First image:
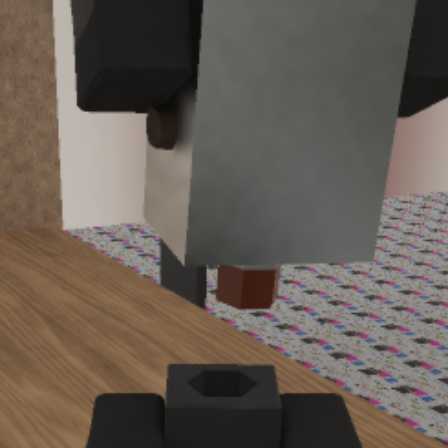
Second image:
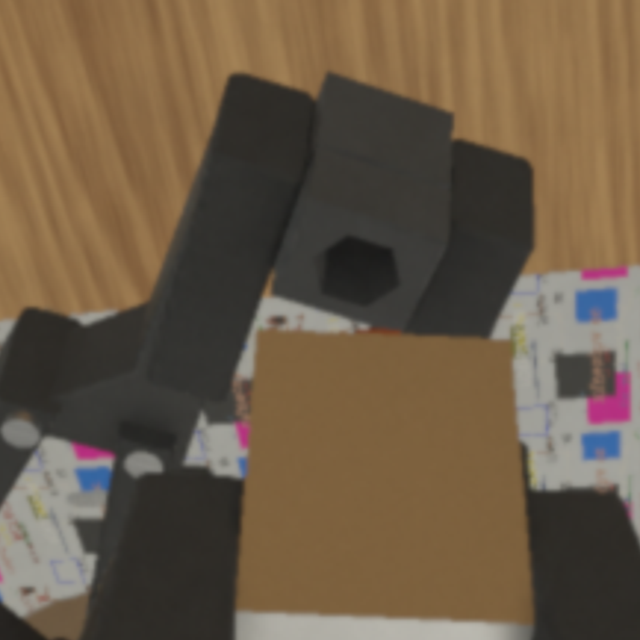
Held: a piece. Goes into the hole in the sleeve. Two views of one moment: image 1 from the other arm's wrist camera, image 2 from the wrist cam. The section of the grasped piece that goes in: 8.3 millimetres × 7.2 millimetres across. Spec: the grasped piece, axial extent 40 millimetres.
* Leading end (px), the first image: (246, 299)
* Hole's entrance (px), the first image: (222, 383)
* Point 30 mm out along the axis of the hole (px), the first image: (228, 152)
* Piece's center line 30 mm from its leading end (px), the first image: (272, 47)
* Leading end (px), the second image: (375, 354)
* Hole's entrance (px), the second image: (356, 271)
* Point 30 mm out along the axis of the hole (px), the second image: (335, 484)
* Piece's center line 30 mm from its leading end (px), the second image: (376, 596)
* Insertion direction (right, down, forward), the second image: [0.09, -0.75, 0.66]
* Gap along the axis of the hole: 11.6 mm
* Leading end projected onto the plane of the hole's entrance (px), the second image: (382, 278)
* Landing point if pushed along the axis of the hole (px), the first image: (243, 383)
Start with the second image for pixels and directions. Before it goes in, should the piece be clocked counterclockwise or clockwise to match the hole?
clockwise
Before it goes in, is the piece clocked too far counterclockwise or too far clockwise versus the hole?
counterclockwise
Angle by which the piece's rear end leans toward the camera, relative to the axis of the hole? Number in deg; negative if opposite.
-1
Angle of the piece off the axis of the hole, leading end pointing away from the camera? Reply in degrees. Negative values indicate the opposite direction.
-1
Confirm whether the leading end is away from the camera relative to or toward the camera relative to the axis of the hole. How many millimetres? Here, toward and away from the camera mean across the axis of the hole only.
Away, 0.6 mm
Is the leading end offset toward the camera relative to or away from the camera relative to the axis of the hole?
Away
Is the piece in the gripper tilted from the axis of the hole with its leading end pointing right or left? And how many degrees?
Left, 3 degrees
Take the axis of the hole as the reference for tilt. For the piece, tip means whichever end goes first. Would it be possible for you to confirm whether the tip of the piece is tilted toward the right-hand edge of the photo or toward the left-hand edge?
It is tilted toward the left-hand edge.
